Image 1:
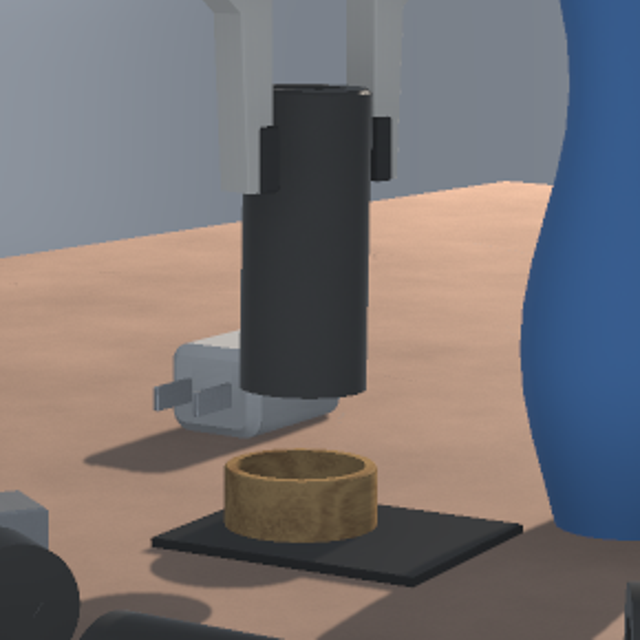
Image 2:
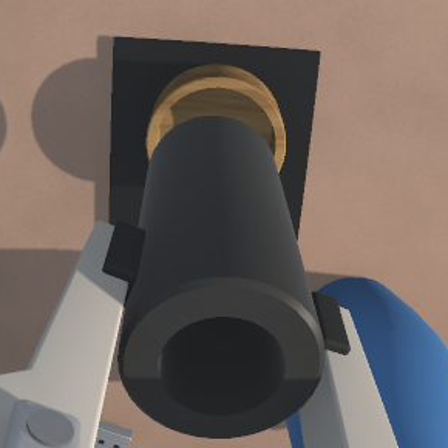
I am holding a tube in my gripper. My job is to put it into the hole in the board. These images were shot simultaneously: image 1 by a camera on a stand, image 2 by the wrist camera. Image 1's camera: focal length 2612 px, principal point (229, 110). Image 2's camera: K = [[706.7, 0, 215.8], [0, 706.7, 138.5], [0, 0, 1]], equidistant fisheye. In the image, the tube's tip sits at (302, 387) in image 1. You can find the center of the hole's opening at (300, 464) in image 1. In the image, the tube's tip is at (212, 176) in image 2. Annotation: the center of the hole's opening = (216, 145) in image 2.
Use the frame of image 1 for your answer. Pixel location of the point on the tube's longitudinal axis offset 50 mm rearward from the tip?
(306, 164)
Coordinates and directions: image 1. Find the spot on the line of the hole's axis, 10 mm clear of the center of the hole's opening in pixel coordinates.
(300, 420)
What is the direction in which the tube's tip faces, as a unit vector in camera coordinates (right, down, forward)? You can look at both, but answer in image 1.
[-0.02, 1.00, 0.07]
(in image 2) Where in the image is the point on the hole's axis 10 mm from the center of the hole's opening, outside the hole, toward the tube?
(216, 160)
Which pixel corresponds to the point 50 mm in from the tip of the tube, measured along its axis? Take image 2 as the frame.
(218, 300)
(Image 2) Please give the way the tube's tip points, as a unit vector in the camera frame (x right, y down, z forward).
[-0.02, -0.34, 0.94]
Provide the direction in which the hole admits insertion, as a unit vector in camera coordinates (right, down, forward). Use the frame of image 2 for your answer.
[0.00, -0.33, 0.94]
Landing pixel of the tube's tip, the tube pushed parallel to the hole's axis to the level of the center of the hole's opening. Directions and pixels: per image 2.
(212, 149)
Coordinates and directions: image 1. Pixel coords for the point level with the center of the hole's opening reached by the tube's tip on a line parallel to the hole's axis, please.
(302, 465)
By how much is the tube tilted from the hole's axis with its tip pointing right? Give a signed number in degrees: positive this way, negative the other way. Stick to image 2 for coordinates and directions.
-1
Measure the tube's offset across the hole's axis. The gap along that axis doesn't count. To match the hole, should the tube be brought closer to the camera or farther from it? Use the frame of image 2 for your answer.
Closer
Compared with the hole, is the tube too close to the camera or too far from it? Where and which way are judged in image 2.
Too far
